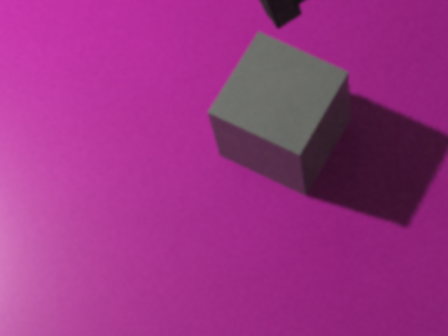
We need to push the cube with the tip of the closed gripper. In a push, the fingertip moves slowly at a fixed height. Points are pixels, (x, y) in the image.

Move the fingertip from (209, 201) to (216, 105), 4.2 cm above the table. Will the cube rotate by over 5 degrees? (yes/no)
yes
